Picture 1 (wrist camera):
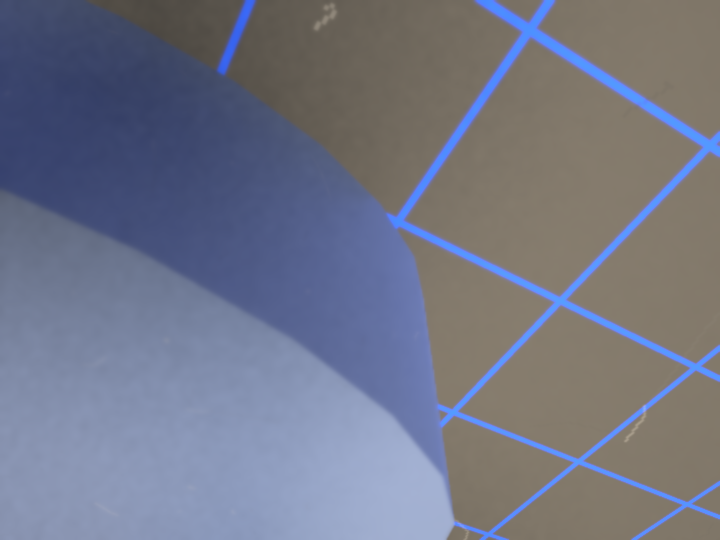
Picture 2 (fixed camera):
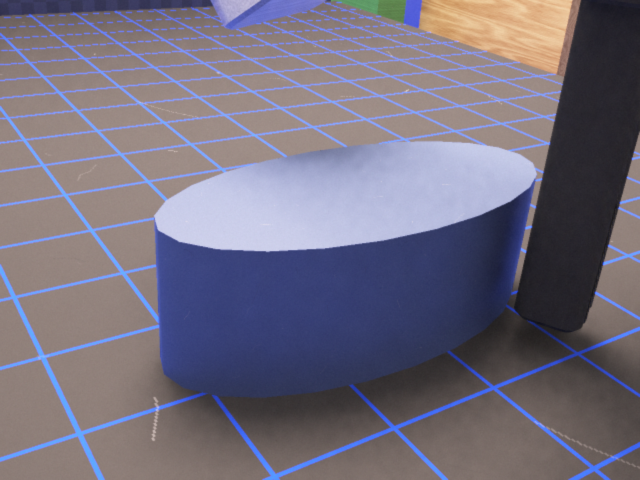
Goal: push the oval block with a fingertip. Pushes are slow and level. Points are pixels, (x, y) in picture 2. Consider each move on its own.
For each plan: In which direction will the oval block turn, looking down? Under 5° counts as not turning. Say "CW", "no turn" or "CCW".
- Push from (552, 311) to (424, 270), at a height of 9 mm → CCW
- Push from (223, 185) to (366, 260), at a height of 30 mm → CCW
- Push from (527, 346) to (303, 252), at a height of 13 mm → CCW
